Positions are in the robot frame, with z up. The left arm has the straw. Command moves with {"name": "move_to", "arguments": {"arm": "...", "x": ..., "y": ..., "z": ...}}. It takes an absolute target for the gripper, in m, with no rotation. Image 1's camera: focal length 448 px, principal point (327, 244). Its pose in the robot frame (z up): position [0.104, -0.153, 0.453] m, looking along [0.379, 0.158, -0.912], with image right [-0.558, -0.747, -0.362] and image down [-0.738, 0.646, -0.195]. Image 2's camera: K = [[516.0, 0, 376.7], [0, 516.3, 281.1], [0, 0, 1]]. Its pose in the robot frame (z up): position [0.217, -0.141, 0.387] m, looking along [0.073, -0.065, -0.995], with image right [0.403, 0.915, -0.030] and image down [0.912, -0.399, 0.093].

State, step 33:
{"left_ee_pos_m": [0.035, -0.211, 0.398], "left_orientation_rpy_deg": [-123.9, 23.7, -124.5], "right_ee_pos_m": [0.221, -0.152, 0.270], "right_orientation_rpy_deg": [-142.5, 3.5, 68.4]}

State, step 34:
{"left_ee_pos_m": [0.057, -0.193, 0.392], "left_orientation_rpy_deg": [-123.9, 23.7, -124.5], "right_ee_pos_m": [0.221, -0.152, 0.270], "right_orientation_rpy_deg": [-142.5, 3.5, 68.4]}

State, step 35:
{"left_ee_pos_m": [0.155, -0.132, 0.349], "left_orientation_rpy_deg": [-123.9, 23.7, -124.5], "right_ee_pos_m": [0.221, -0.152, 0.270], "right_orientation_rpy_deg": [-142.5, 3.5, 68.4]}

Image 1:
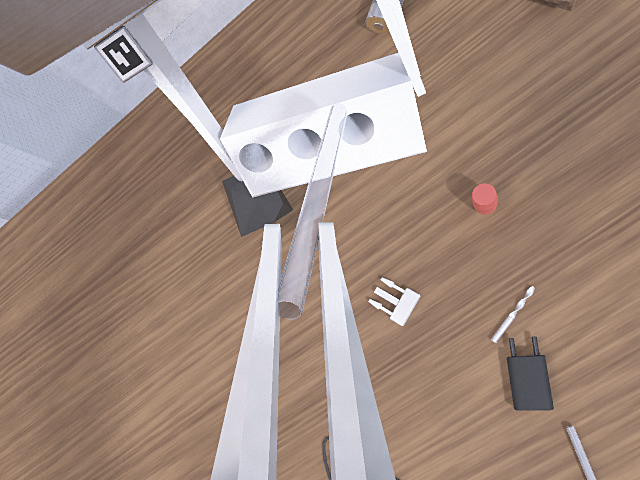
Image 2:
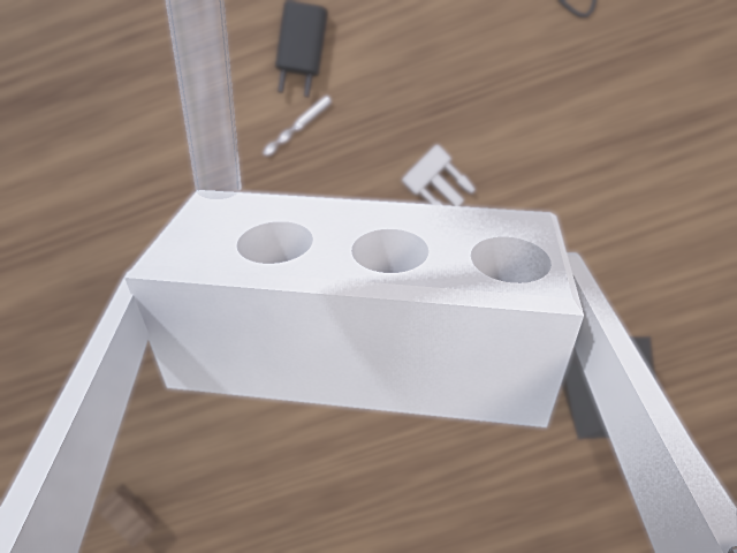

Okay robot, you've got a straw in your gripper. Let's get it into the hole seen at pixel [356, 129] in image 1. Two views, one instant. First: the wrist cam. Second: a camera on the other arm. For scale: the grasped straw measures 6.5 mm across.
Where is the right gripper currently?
[0.221, -0.152, 0.270]
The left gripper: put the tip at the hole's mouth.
{"name": "move_to", "arguments": {"arm": "left", "x": 0.163, "y": -0.134, "z": 0.318}}
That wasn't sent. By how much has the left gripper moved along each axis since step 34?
[0.098, 0.061, -0.043]
